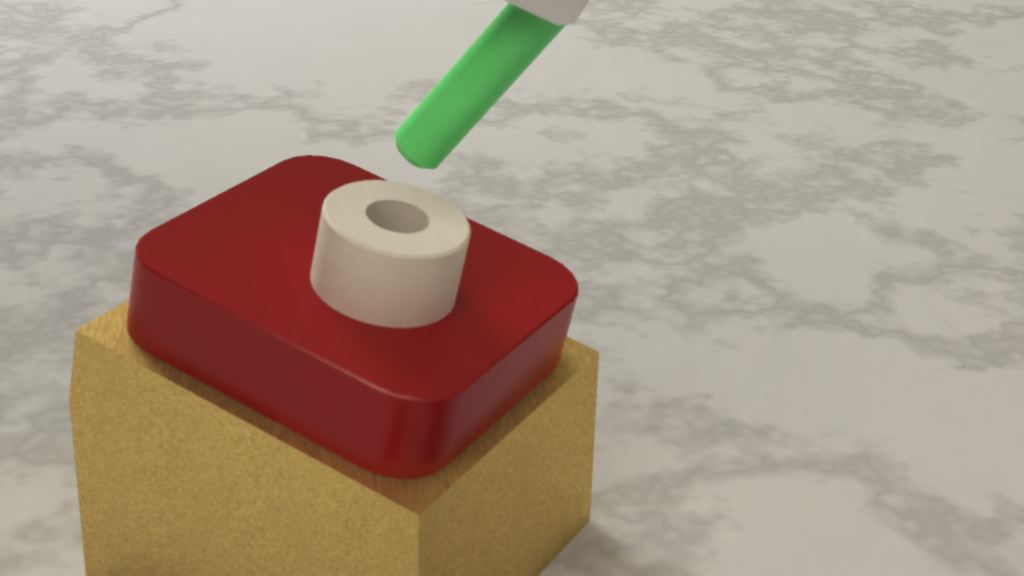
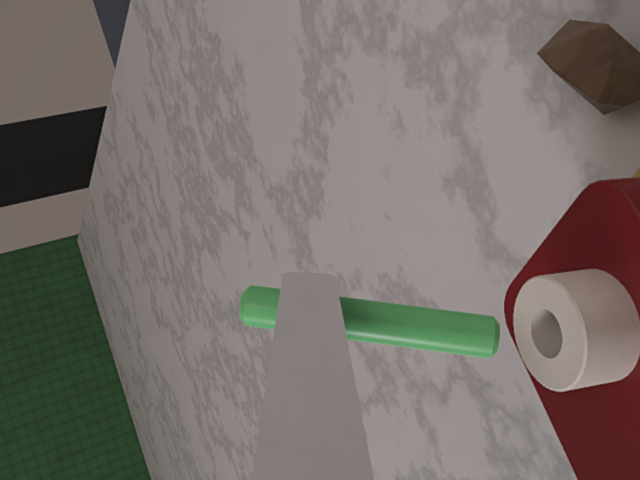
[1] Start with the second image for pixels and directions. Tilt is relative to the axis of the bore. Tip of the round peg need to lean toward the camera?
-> No
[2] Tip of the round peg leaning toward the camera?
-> Yes
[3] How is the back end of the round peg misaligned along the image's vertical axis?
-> Tilted up
